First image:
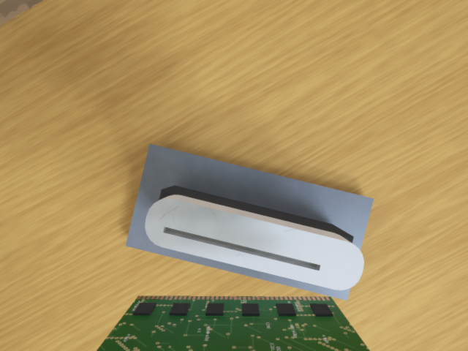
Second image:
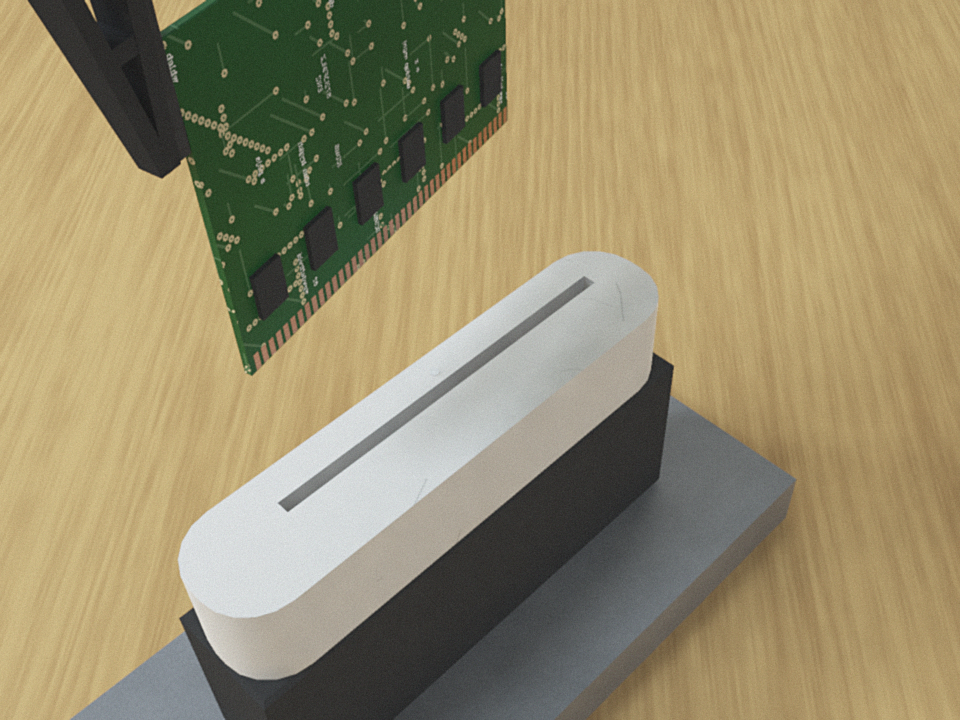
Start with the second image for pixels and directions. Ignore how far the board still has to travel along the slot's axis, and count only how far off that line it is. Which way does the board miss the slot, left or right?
left
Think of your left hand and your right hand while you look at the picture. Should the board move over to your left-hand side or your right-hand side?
It should move over to the right-hand side.
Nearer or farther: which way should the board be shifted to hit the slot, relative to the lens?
Nearer
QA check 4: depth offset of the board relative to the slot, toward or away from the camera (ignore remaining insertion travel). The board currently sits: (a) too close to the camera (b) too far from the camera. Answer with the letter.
b
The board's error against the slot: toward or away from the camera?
Away
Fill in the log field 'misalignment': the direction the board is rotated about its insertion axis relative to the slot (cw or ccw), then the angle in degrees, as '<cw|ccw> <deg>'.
ccw 14
